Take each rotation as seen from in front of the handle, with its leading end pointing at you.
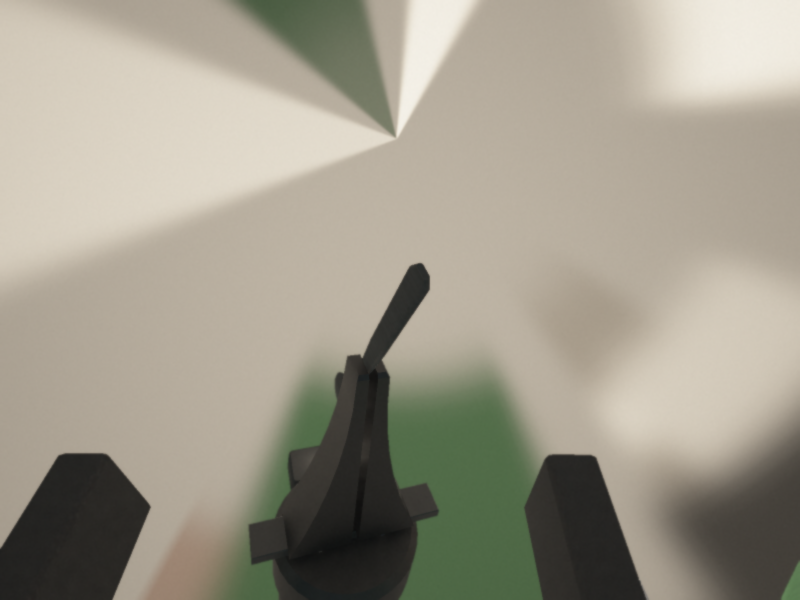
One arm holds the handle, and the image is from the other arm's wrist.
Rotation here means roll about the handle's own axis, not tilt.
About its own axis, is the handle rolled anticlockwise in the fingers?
yes
